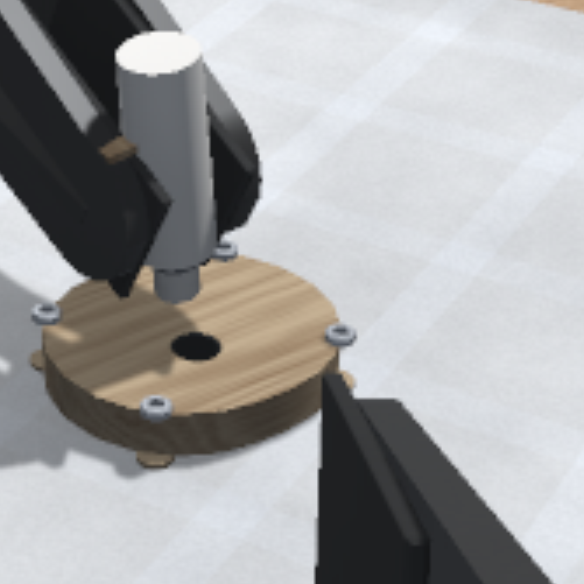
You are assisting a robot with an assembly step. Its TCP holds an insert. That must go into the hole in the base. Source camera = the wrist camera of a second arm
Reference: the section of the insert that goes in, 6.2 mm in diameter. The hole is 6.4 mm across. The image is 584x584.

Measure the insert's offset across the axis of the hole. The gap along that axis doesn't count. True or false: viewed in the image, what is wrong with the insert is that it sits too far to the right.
False
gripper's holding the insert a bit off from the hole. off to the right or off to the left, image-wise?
to the left
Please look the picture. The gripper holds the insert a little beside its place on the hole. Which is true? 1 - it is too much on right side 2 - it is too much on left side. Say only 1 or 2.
2
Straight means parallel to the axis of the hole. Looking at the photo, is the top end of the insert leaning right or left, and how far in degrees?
Left, 4.9°
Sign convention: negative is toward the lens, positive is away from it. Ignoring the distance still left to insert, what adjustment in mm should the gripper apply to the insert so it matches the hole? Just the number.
-3
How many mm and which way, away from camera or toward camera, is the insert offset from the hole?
3 mm away from the camera.
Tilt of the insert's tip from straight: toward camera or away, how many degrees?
Away, 4.3°
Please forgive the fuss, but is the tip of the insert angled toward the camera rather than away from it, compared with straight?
No
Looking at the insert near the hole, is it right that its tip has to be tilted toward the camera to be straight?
Yes
